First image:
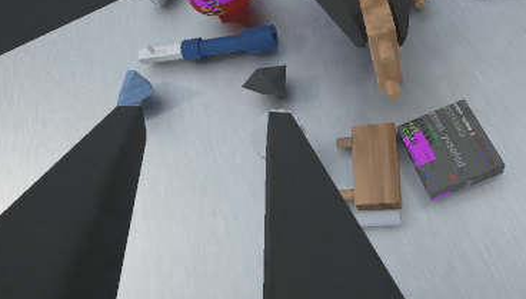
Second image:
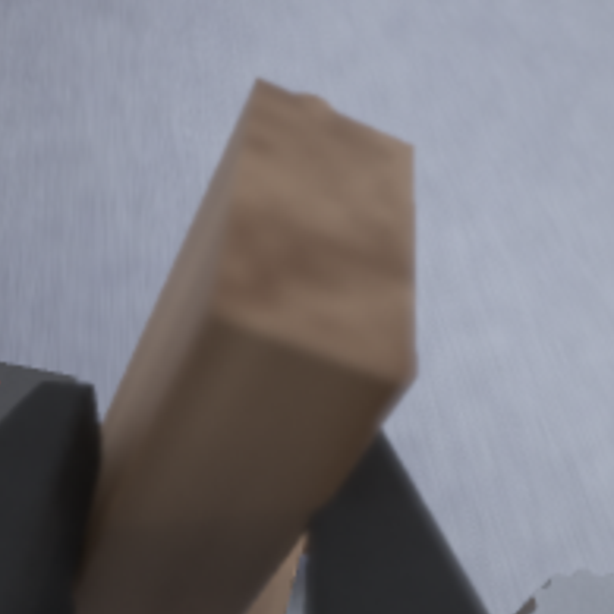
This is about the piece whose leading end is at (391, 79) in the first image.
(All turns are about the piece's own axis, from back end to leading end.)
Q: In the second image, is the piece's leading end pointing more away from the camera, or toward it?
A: Away
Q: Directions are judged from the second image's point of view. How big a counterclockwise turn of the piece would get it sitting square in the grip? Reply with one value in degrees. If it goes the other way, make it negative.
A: 22
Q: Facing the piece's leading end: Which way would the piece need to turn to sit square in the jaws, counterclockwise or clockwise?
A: Clockwise
